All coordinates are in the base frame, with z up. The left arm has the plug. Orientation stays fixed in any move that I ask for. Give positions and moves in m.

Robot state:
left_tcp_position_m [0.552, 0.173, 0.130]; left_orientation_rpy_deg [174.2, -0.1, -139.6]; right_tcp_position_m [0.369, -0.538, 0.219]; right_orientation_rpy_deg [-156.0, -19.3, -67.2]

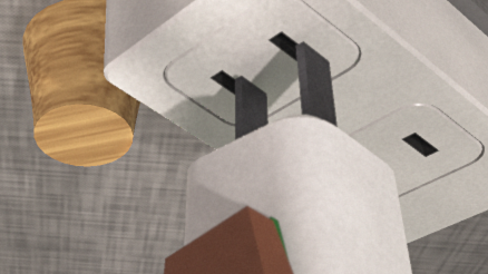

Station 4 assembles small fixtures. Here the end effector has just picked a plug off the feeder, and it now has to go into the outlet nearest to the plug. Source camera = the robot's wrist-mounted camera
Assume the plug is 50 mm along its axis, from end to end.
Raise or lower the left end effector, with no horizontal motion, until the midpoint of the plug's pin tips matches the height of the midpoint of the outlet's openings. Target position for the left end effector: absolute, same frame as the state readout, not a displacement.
[0.552, 0.173, 0.128]
